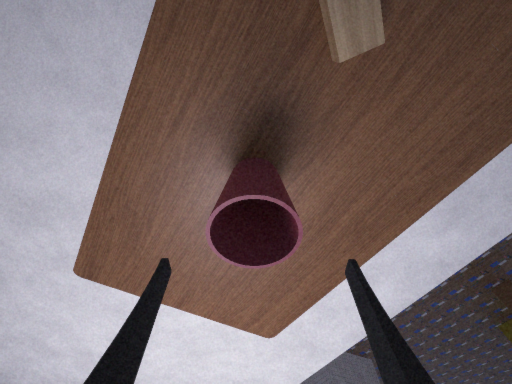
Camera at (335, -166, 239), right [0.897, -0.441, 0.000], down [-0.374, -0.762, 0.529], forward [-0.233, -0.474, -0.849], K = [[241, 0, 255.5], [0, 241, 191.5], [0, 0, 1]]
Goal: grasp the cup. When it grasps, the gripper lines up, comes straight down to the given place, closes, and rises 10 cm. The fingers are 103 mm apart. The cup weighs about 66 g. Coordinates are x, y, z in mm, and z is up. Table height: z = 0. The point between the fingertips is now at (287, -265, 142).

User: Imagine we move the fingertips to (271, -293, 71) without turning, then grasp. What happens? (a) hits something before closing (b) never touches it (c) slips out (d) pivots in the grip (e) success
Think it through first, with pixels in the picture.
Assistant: Open fingertips: (197, 227) and (311, 227)
Their height above the table: 71 mm
Way in: clear.
The fingers overlap it by 21 mm from their tips.
Width at the pads: 77 mm
Once gripped, the pads press on it head-on.
Weight: about 66 g
Center of mass: (254, 201), 10 mm horizontally from the middle of where it's gripped
The pads can hold that.
Answer: e

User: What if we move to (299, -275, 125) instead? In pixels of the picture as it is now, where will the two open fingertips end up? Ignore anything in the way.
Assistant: (201, 246) and (359, 247)

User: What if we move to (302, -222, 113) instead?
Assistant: (159, 172) and (335, 174)

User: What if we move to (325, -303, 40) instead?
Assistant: (257, 194) and (362, 195)

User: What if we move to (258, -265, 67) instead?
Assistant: (169, 207) and (286, 207)

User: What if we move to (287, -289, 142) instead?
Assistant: (192, 287) and (356, 288)

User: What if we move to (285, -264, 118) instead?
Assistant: (176, 236) and (331, 236)

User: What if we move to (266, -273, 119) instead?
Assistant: (161, 254) and (308, 255)

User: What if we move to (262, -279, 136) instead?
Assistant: (154, 281) and (311, 282)
